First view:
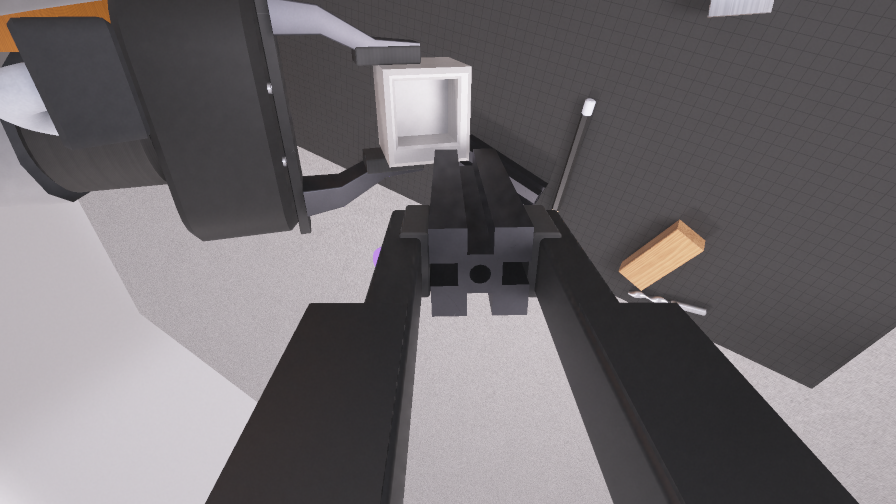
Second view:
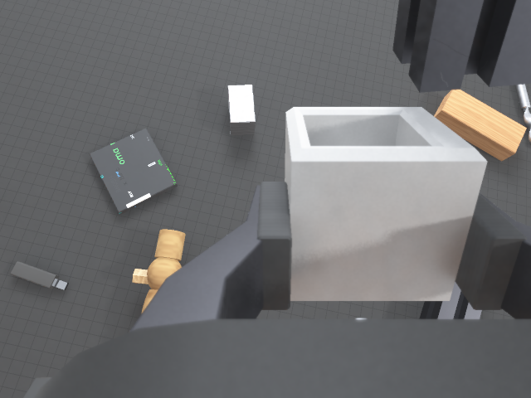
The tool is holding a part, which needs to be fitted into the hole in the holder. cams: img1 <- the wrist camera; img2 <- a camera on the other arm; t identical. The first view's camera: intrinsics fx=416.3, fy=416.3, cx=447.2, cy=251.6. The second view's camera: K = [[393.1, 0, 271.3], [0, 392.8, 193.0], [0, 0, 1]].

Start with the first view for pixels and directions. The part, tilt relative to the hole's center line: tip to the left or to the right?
right

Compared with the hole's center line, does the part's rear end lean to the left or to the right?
left

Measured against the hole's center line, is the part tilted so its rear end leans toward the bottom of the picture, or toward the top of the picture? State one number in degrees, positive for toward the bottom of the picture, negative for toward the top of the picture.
-5

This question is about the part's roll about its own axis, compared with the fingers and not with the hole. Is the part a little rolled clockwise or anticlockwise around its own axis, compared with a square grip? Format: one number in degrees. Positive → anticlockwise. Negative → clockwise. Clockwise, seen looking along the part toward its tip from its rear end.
1

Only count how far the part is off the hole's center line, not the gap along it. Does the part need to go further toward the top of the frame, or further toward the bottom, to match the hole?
Further toward the top
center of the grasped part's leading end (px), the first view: x=464, y=178
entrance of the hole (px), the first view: x=428, y=114
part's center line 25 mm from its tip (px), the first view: x=467, y=193
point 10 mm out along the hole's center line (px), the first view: x=432, y=118
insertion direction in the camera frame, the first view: [-0.26, -0.50, 0.83]
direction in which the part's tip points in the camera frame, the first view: [-0.01, -0.44, 0.90]
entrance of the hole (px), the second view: x=361, y=125
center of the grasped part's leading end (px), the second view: x=454, y=65
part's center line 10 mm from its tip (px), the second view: x=462, y=31
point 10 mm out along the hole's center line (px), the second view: x=365, y=90
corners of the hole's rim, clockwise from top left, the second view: x=302, y=110, x=400, y=110, x=436, y=144, x=311, y=144
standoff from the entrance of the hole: 14.0 mm
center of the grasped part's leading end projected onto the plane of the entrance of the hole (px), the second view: x=445, y=110
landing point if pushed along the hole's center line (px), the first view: x=457, y=169

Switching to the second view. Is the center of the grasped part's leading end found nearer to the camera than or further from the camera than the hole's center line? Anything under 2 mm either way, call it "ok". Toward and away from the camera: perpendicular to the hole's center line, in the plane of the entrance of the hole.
further

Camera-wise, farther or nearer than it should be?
Farther
